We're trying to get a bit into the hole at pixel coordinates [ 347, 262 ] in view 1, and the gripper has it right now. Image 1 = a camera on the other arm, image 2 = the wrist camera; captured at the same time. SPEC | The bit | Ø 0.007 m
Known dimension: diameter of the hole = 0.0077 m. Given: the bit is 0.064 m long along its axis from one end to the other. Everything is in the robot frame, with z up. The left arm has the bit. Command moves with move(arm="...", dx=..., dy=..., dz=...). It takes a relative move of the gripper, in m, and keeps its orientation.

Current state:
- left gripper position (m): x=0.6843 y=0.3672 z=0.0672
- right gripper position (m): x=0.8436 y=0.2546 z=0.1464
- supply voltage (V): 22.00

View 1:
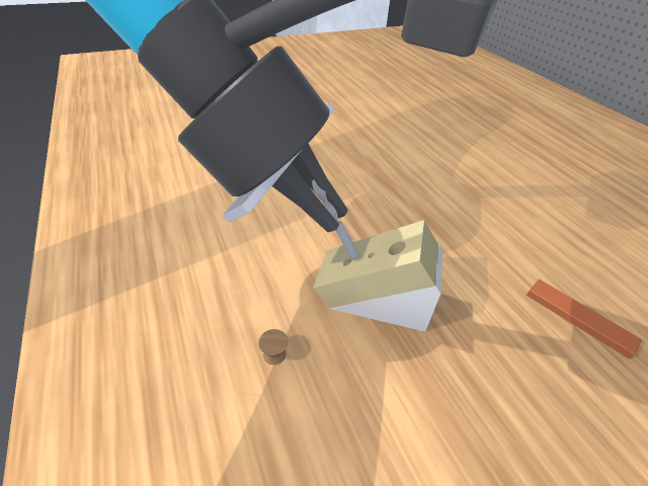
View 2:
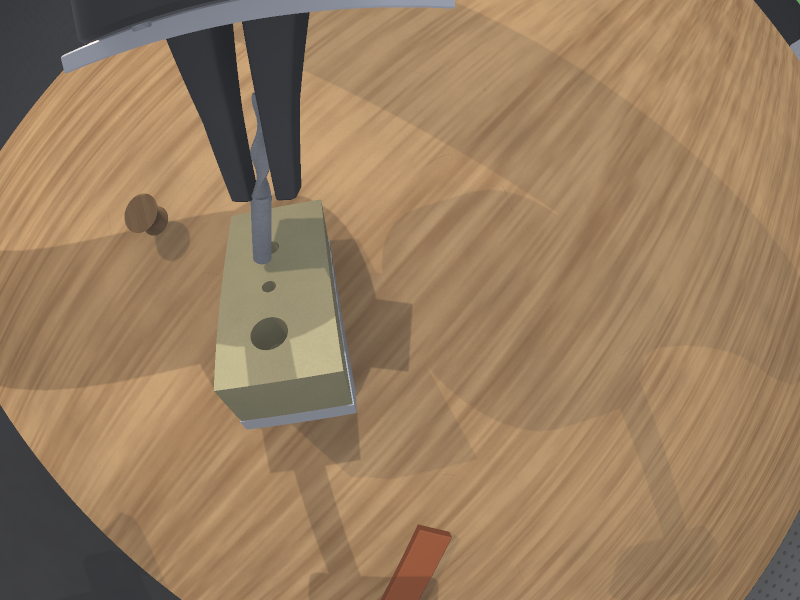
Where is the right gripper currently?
x=0.8436 y=0.2546 z=0.1464
